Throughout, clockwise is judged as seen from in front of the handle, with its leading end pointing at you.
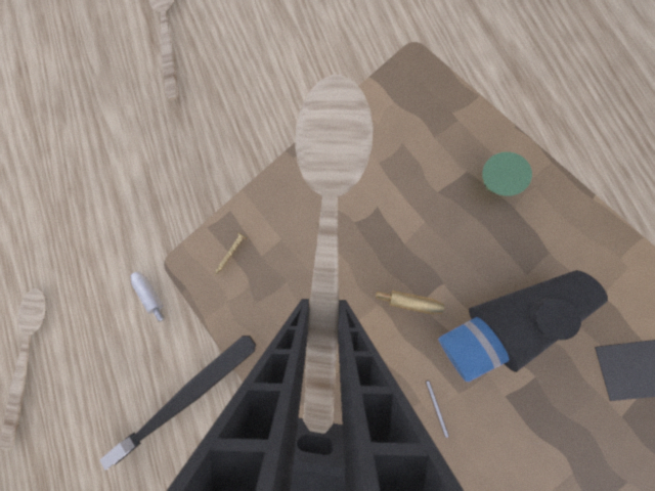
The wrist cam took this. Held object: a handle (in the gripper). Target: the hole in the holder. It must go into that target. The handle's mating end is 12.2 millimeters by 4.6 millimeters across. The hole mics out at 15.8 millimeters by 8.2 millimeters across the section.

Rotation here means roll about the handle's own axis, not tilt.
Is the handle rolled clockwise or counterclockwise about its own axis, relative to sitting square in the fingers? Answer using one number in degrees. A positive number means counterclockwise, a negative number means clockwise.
9

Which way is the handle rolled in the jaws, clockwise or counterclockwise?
counterclockwise
